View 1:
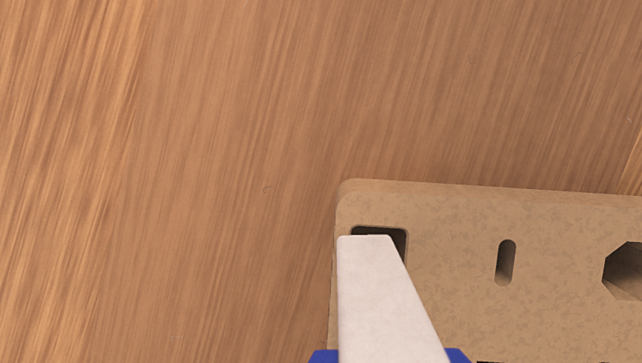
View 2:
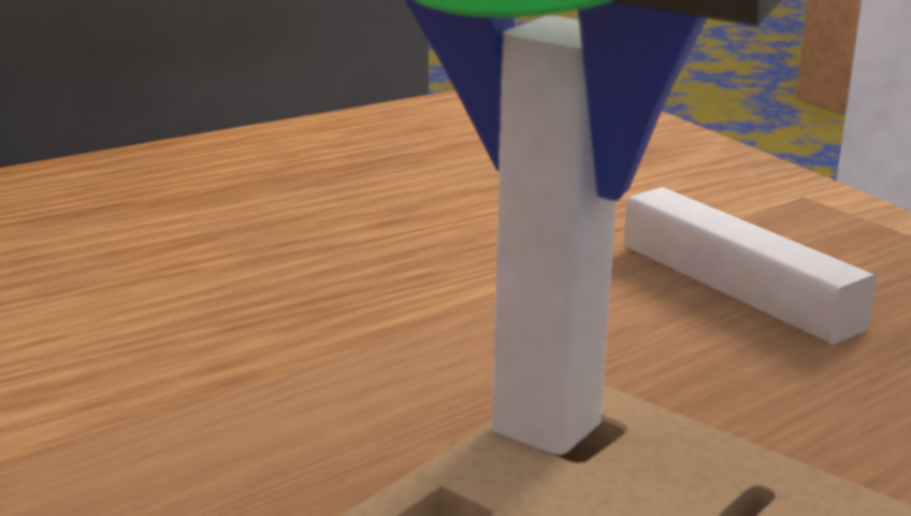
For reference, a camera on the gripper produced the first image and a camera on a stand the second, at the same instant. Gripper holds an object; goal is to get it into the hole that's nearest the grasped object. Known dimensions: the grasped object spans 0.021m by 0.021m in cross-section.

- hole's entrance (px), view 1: (377, 254)
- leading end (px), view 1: (364, 261)
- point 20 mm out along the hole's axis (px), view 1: (383, 275)
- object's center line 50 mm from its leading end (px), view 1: (379, 331)
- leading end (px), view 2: (546, 423)
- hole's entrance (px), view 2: (568, 429)
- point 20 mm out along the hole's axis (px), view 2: (572, 357)
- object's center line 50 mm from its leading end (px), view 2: (555, 236)
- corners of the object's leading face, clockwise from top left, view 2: (487, 428), (532, 393), (604, 419), (561, 456)
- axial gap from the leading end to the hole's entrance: 1.1 mm
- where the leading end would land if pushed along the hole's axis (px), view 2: (546, 427)
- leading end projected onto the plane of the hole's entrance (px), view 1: (364, 260)
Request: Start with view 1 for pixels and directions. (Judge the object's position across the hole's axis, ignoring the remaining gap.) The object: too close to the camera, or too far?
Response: Too far
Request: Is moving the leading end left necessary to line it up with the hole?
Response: no
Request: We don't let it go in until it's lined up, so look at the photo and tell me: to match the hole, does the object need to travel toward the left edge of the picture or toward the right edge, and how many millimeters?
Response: Toward the right edge, 5.4 mm
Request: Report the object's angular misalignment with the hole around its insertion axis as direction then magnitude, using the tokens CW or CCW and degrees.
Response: CCW 5
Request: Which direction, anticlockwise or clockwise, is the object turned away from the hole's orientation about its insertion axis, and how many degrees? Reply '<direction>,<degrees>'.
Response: anticlockwise,5
